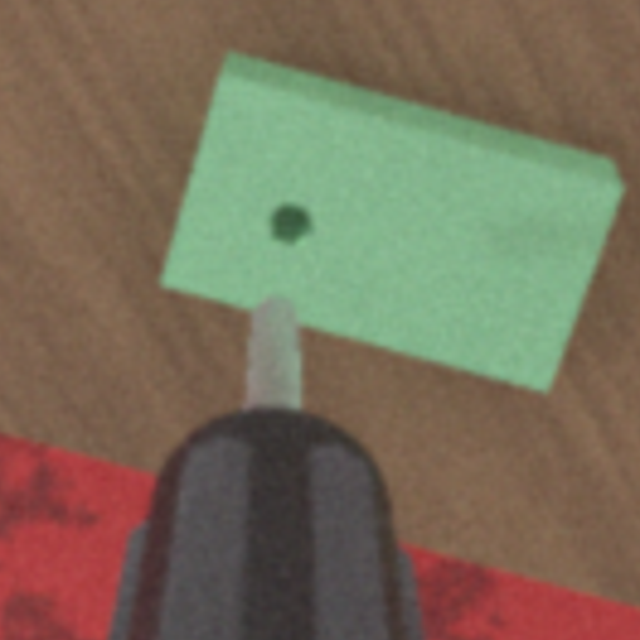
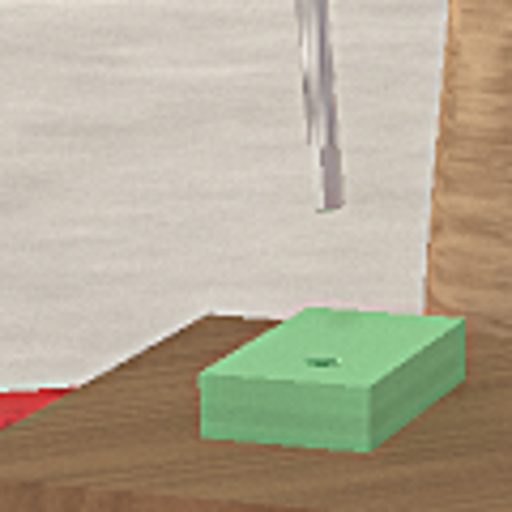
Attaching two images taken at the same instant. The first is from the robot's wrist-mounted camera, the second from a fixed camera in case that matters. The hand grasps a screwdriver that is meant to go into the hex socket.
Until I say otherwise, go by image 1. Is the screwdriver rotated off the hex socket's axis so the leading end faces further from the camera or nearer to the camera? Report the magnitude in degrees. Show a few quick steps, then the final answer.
Leading end at (275, 314)
50 mm back along its center line: (270, 520)
If it were straight, that would be at (239, 566)
The difference has a component of 48.7 px nearer to the camera
At about 11.27 px/mm, that's 48.7 / 11.27 = 4.3 mm
Its tail end leans asin(4.3 / 50) = 5° that way, so its leading end points further from the camera
Answer: Further, 5°
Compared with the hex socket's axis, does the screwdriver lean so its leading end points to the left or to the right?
Left
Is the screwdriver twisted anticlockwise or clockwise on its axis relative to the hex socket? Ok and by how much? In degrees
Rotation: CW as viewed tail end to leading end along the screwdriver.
Can't tell exactly from this view: somewhere between 8° clockwise and 22° anticlockwise. A closer look or another angle would help.
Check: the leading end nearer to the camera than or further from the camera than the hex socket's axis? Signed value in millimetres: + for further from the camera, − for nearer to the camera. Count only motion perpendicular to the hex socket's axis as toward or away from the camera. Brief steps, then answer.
Image 1: leading end at (275, 314), hex socket at (290, 225)
Image 2: leading end at (329, 208), hex socket at (323, 361)
Let g be the gap along the axis, d the offset away from image 1's camera, and s the offset to the right in image 1
s ≈ -0.2 mm
In image 1 it looks 9.6 mm out along the axis: 0.35 g + 0.94 d = 9.6
In image 2 it looks 23.5 mm out along the axis: 0.97 g - 0.05 d + 0.23 s = 23.5
Solving: g = 24.3 mm, d = 1.2 mm
Answer: 1.2
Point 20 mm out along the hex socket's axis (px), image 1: (281, 289)
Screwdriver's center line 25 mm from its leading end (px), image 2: (315, 47)
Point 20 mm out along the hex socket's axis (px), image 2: (322, 235)
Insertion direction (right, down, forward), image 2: [0.01, 0.98, 0.19]
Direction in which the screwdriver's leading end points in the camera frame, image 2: [0.09, 0.99, 0.13]
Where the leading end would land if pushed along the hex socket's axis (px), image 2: (330, 362)
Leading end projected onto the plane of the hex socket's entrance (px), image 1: (287, 233)
